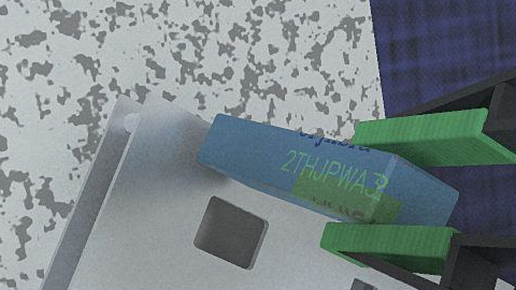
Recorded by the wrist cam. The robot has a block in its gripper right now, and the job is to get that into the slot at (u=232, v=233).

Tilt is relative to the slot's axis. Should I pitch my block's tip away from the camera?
No.
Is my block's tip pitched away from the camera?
Yes.
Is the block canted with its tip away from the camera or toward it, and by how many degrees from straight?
Tip away from the camera, 1.6°
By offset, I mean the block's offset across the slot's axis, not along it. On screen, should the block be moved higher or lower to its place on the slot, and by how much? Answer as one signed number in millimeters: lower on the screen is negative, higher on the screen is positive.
-20.3 mm
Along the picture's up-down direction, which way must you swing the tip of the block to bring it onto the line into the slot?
Downward
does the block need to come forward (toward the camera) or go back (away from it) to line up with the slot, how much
back, 6.4 mm
